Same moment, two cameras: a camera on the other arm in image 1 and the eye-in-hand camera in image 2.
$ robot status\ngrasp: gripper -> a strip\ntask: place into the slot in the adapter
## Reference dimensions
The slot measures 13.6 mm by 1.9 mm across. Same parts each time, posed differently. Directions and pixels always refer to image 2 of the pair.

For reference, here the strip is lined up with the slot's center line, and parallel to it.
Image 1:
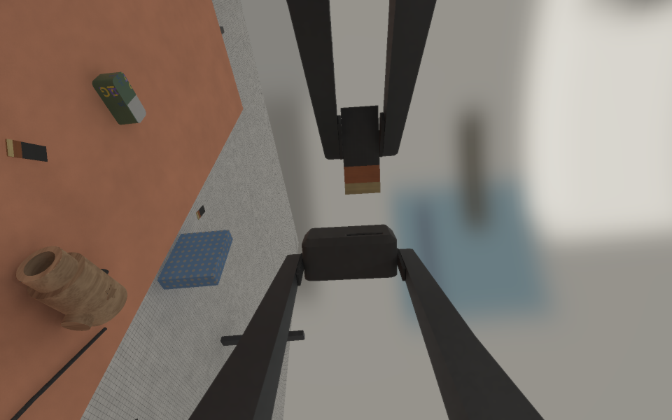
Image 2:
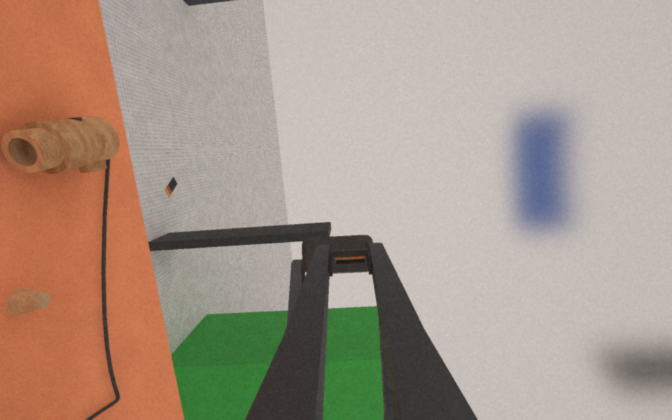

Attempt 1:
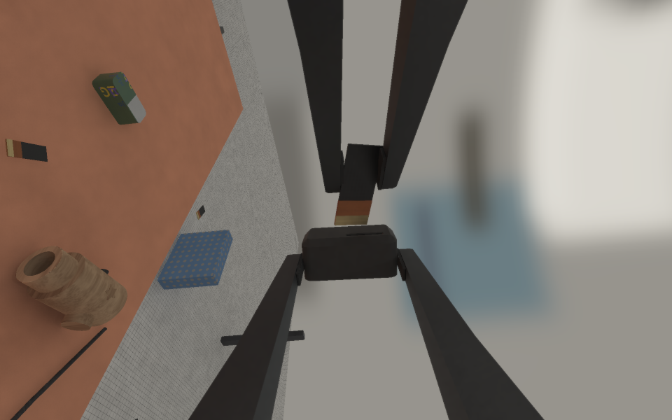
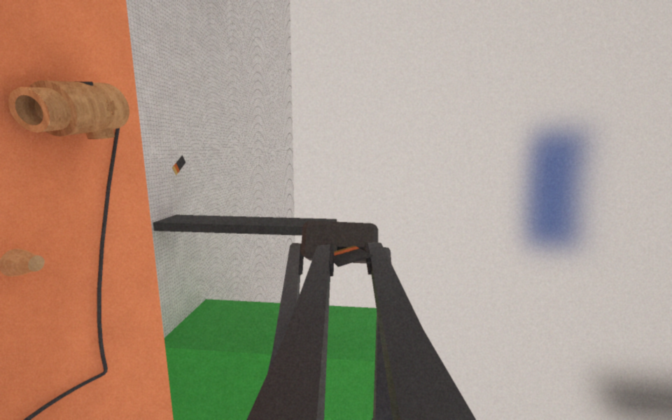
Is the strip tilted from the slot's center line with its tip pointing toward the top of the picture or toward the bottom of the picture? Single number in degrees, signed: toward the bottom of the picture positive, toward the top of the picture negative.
-13
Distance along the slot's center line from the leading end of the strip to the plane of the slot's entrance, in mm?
5 mm
